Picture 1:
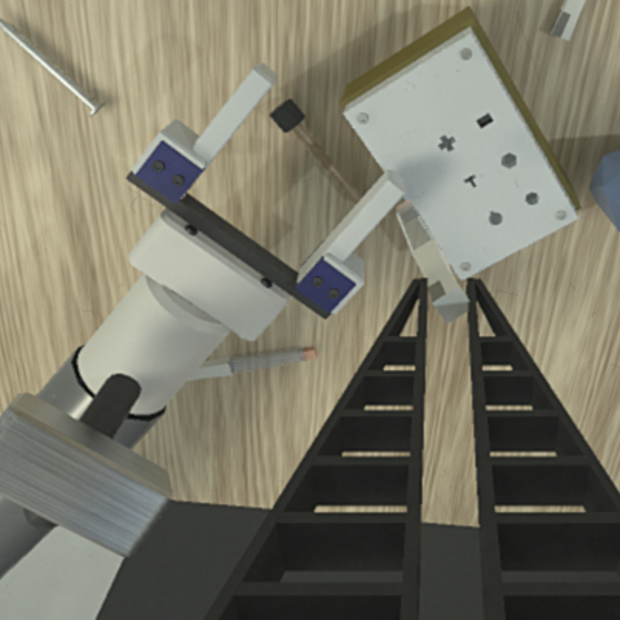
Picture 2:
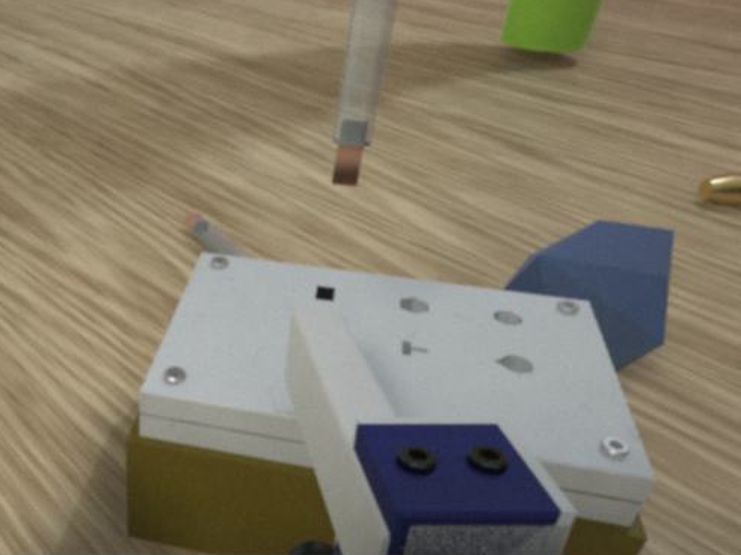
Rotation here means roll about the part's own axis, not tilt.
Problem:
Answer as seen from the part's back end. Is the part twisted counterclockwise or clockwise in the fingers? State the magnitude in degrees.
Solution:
Counterclockwise, 31°
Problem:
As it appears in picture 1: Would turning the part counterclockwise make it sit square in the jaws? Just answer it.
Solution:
No
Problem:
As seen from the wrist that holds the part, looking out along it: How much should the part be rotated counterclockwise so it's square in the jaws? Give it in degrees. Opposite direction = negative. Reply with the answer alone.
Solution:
-31
